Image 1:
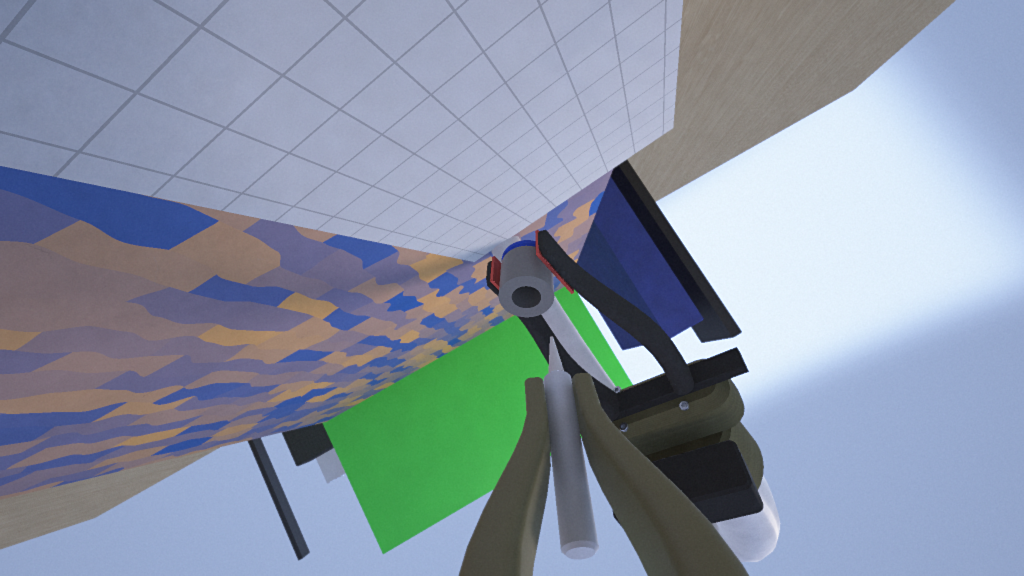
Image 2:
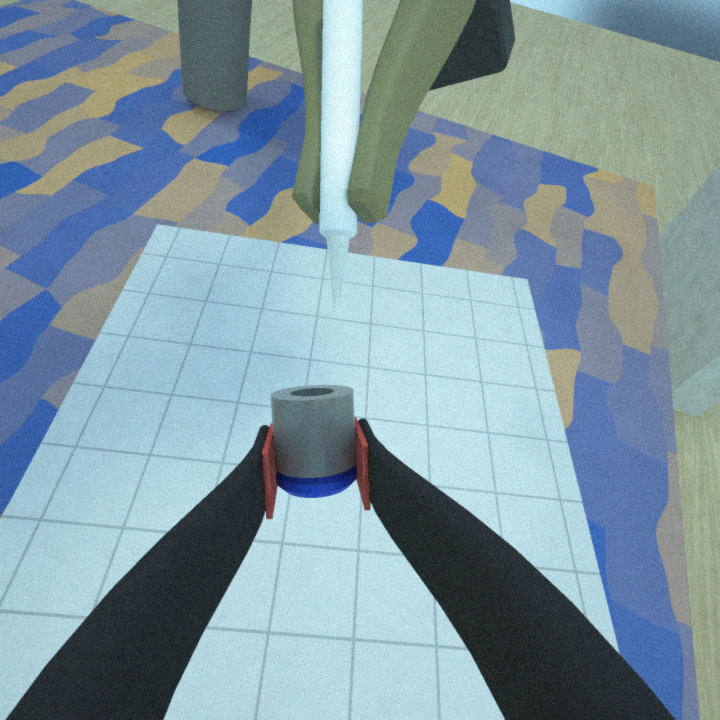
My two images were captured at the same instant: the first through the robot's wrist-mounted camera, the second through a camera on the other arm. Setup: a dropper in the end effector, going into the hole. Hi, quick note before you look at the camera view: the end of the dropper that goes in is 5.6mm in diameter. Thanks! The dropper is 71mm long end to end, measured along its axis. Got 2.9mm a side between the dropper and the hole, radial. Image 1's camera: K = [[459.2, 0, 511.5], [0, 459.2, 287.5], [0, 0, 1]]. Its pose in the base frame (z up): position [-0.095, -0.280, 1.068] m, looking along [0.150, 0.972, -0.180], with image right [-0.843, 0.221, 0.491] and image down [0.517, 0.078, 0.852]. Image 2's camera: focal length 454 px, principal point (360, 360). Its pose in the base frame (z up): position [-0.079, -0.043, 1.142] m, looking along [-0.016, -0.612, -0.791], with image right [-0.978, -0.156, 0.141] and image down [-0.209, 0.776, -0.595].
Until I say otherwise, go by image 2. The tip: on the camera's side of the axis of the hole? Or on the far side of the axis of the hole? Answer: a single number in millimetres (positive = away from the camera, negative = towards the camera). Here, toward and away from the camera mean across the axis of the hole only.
-6
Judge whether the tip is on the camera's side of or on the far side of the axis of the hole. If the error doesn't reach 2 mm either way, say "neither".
camera's side
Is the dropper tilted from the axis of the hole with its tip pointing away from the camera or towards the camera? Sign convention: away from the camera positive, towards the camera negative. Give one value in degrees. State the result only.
0
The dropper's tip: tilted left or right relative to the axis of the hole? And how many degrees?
4° left
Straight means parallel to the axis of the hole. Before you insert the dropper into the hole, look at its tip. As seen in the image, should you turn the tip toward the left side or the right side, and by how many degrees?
The right side, 4 degrees
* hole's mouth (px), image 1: (526, 297)
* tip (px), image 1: (551, 337)
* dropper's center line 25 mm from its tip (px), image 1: (559, 394)
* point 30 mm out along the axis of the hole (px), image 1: (525, 357)
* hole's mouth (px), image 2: (312, 391)
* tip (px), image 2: (336, 312)
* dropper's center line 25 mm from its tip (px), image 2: (338, 207)
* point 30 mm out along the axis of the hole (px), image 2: (305, 275)
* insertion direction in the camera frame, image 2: [0.04, 0.99, 0.12]
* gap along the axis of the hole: 20 mm
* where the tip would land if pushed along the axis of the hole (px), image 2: (340, 394)
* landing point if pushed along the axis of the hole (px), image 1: (549, 298)
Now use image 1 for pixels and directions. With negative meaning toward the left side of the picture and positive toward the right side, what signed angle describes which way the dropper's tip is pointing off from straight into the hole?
-4°
